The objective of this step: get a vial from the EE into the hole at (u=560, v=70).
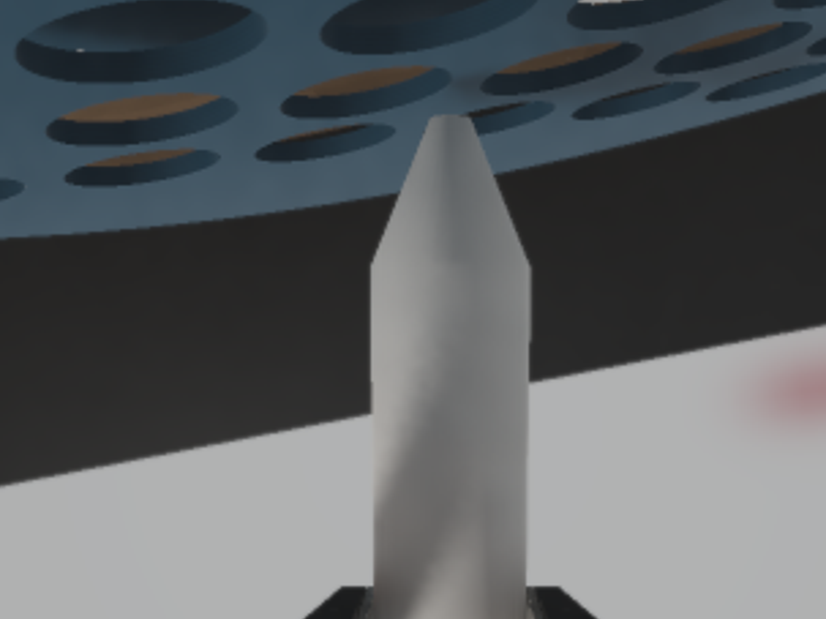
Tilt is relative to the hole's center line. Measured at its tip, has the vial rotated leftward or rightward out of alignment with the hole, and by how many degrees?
Rightward, 11°
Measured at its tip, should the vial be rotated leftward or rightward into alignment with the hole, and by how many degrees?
Leftward, 11°
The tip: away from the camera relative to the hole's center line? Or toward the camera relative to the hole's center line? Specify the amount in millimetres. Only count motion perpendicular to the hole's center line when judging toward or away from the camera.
toward, 8 mm
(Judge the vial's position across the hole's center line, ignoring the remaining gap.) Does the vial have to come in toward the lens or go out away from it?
out
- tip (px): (450, 118)
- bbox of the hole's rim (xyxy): [479, 42, 642, 95]
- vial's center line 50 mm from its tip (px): (450, 509)
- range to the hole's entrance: 13.3 cm
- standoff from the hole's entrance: 4 mm
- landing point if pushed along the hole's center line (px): (443, 82)
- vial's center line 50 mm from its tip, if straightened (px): (523, 502)
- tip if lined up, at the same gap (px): (566, 105)
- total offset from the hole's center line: 17 mm
